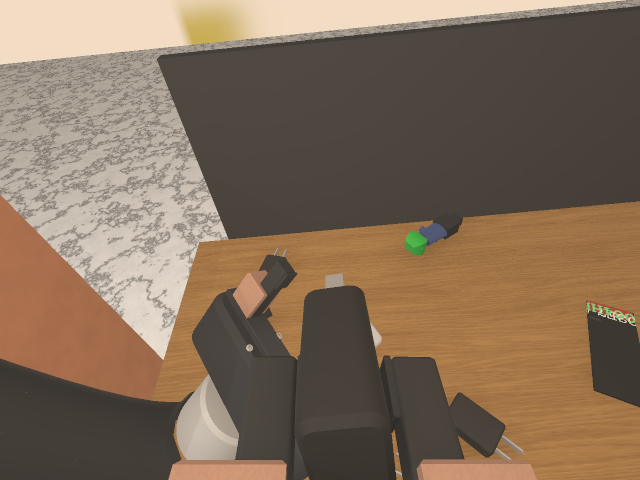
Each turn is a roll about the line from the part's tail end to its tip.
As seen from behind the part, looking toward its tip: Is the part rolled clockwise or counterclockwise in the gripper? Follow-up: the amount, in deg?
10.9° counterclockwise
